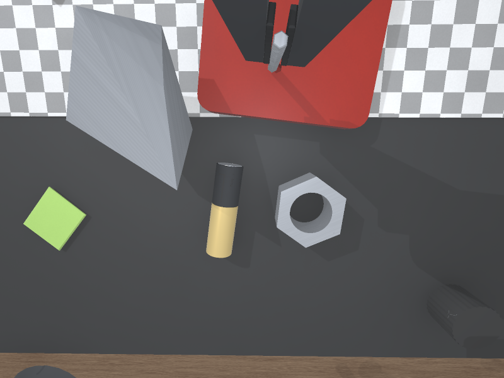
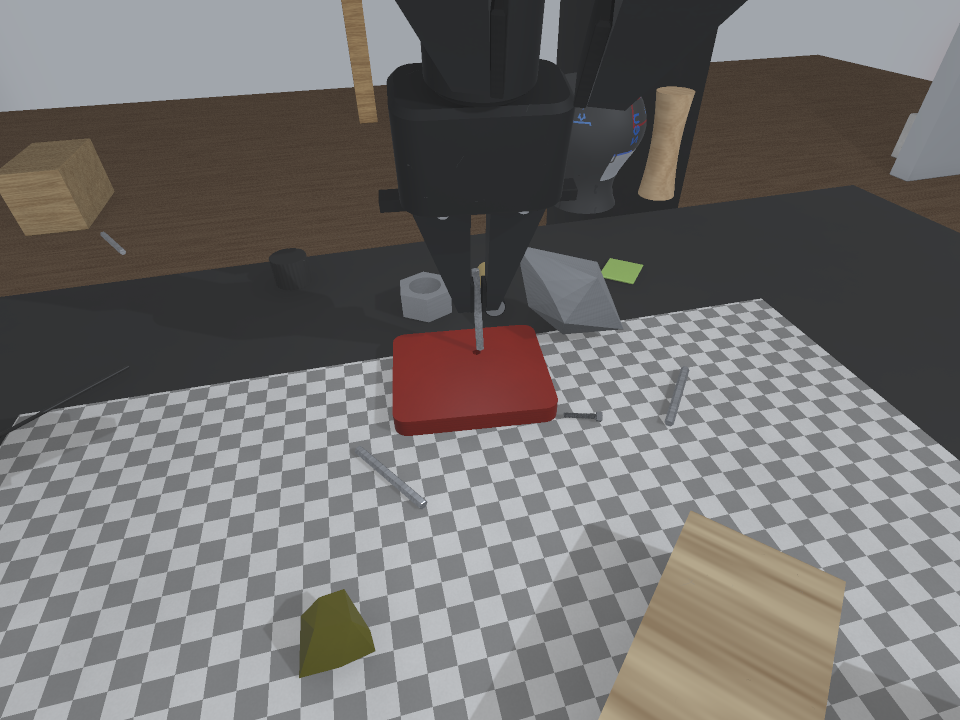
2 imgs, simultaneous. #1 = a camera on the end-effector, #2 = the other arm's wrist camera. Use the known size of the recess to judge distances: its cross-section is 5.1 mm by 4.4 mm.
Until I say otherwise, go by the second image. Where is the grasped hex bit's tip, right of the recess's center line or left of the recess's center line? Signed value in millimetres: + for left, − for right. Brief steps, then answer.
Lower end at (480, 348), recess at (476, 352)
Gap along the axis ≈ 1.8 mm
Pushed straight in, it lands at (480, 351)
Its miss has a component of 3.6 px right
Scale that way ≈ 1.75 px/mm
Offset = 3.6 / 1.75 = 2.1 mm
Final answer: -2.1
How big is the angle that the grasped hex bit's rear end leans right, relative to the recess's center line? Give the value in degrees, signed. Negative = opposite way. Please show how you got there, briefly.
Lower end at (480, 348)
30 mm back along its center line: (477, 300)
If it were straight, that would be at (479, 304)
The difference has a component of 1.8 px left
At about 1.86 px/mm, that's 1.8 / 1.86 = 1.0 mm
Its rear end leans asin(1.0 / 30) = 2° that way, so its lower end points right
Final answer: -2
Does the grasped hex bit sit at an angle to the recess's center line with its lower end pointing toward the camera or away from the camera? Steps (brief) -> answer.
Lower end at (480, 348)
30 mm back along its center line: (477, 300)
If it were straight, that would be at (479, 304)
The difference has a component of 3.5 px away from the camera
At about 1.0 px/mm, that's 3.5 / 1.0 = 3.5 mm
Its rear end leans asin(3.5 / 30) = 7° that way, so its lower end points toward the camera
Final answer: Toward
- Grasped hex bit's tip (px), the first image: (272, 67)
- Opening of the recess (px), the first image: (276, 67)
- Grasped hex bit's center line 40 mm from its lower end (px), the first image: (278, 46)
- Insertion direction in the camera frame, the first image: [0.03, -0.19, 0.98]
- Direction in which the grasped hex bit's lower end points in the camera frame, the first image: [0.03, -0.30, 0.95]
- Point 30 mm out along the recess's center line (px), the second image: (475, 307)
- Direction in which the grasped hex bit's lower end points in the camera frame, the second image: [0.04, 0.84, 0.54]
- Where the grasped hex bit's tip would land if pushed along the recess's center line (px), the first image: (272, 68)
